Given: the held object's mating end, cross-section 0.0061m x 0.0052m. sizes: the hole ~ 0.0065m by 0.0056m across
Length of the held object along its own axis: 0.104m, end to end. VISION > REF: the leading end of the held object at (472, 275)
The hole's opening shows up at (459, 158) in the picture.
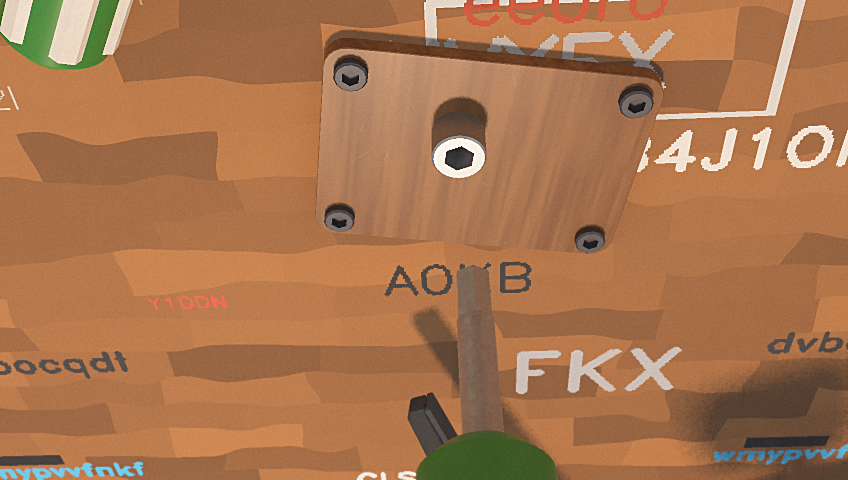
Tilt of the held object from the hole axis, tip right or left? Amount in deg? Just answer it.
0.8° left
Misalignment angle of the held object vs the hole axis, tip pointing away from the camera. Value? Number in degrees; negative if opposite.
-1.8
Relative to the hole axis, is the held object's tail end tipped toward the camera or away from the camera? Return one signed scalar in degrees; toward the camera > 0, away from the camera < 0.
-1.8
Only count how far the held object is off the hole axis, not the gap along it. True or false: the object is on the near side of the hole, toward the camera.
True
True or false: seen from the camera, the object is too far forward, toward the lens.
True
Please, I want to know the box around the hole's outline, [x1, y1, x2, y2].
[444, 146, 474, 170]
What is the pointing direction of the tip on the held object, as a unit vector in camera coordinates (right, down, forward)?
[-0.02, -0.73, 0.69]
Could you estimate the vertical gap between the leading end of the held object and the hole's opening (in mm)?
39
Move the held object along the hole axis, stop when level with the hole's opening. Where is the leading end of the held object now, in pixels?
(465, 130)
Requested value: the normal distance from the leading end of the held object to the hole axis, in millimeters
7
